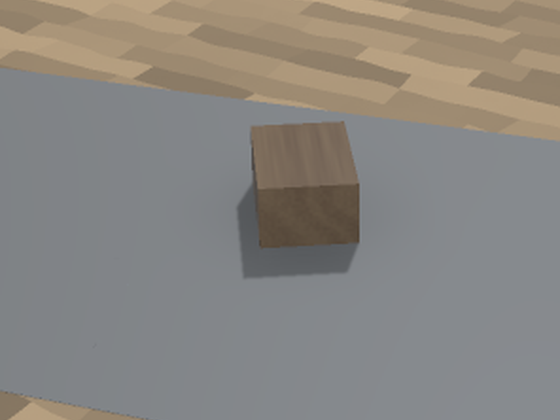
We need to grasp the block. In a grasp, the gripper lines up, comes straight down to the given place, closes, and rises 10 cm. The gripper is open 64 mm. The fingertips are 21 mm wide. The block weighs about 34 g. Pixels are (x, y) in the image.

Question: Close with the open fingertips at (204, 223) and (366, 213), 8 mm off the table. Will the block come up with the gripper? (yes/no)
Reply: yes
